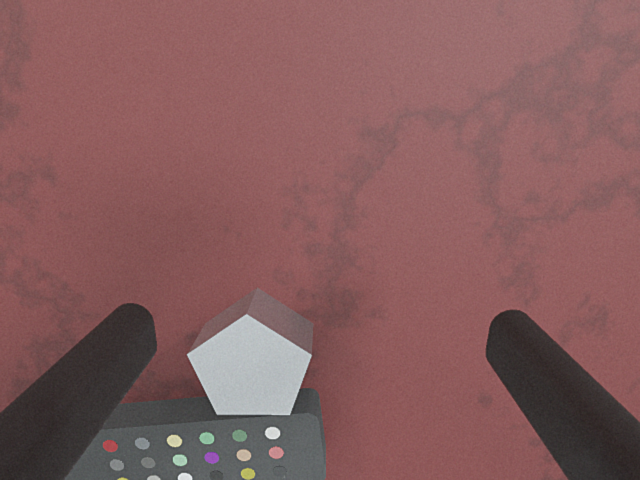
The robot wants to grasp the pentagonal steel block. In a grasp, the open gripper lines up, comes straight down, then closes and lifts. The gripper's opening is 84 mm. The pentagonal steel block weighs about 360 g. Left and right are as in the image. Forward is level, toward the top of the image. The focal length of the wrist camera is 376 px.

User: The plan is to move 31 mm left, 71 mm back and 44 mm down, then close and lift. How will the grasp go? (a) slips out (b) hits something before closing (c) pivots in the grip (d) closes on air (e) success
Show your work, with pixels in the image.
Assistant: Open fingertips: (150, 423) and (348, 427)
Their height above the table: 33 mm
Way in: clear.
Between the pads: nothing. They close 7 mm short of it.
Answer: d

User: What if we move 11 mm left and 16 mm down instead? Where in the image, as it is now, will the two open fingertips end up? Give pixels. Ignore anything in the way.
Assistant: (144, 302) and (427, 307)

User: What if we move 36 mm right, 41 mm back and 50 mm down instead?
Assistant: (308, 356) and (511, 359)

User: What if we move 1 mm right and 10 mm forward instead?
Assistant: (157, 297) and (497, 303)

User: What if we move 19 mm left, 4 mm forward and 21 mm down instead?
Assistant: (122, 282) and (398, 286)

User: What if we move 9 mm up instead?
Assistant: (139, 353) and (502, 359)

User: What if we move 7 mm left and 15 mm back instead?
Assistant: (139, 380) and (453, 386)

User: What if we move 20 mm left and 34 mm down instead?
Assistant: (141, 277) and (386, 282)
